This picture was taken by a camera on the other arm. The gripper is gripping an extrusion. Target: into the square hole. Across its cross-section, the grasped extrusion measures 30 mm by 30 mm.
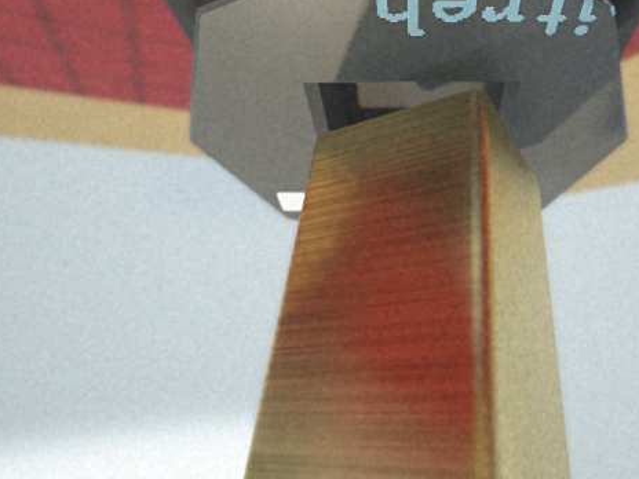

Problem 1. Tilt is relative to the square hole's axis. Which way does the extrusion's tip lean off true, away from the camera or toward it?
Toward
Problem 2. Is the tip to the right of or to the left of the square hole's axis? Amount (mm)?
4 mm right
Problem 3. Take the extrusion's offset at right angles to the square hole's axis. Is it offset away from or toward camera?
Toward
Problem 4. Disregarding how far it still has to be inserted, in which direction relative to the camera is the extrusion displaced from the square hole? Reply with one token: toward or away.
toward
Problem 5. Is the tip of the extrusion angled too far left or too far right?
Too far right
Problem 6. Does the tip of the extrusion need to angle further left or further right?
Further left
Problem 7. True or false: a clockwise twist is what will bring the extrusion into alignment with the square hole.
True
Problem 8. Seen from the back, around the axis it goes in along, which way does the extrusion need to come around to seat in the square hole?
Clockwise
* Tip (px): x=432, y=164
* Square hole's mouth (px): x=412, y=148
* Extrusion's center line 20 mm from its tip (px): x=427, y=275
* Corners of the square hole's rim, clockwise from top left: x=316, y=90, x=506, y=89, x=485, y=193, x=340, y=193
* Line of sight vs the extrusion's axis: 56°
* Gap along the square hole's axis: 8 mm
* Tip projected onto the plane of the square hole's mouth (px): x=431, y=130
